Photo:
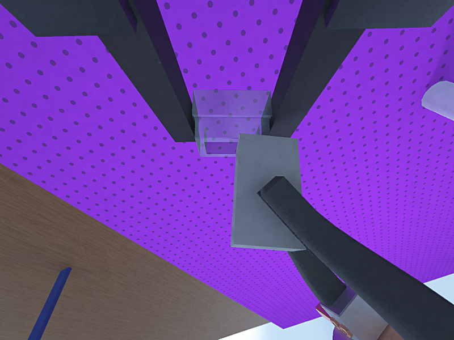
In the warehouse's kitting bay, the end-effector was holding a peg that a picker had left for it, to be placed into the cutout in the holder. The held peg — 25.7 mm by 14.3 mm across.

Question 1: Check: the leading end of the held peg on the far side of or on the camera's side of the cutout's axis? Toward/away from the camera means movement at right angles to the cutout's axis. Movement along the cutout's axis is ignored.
Camera's side
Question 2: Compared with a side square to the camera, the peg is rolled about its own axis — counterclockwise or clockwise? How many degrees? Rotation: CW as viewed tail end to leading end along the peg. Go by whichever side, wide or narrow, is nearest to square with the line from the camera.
Clockwise, 13°
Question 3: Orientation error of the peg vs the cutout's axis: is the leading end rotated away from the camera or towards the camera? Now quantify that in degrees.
Away, 7°
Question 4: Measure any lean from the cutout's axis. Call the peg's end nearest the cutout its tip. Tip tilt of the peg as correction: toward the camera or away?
As correction, the tip should be tilted 7° toward the camera.
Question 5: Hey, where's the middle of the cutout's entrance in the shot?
(231, 148)
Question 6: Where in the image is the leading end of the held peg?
(265, 144)
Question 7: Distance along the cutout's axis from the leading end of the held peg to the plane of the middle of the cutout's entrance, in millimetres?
2.9 mm
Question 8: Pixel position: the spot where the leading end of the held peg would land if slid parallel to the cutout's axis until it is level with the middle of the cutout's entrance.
(264, 138)
